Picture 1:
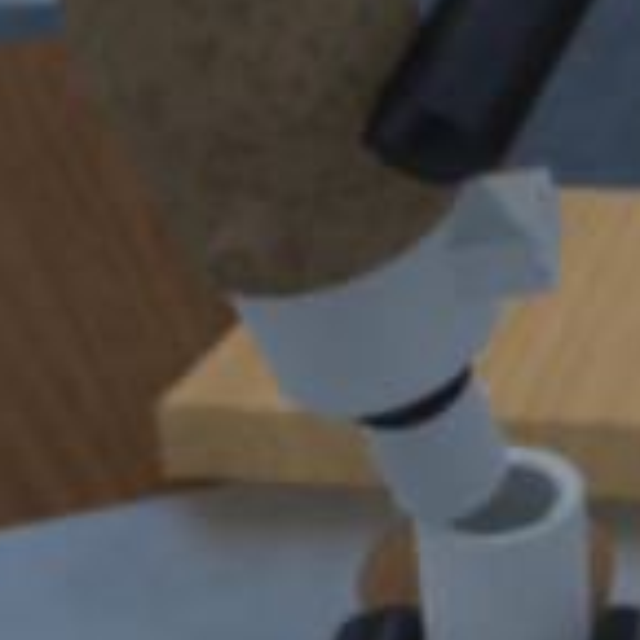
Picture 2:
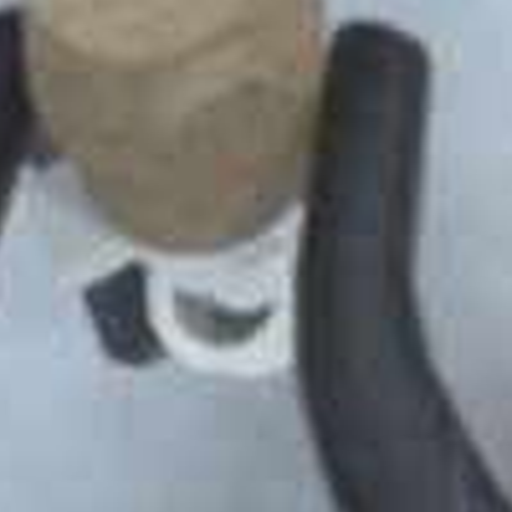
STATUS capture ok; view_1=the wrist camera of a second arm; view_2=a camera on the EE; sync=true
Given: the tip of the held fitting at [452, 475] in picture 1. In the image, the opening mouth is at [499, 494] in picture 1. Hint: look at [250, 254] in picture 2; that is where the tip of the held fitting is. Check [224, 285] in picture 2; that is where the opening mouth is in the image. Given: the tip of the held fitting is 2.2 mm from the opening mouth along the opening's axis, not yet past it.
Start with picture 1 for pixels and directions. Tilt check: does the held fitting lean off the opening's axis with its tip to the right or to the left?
right

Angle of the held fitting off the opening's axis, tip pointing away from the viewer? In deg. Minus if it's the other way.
14

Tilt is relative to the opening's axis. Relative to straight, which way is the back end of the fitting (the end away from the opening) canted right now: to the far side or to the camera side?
Camera side
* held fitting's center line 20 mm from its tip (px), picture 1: [364, 277]
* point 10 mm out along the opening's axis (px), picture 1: [490, 375]
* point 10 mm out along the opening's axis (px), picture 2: [204, 289]
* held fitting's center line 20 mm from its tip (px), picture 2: [218, 157]
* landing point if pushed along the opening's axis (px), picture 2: [253, 253]
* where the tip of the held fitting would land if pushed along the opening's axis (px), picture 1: [454, 501]
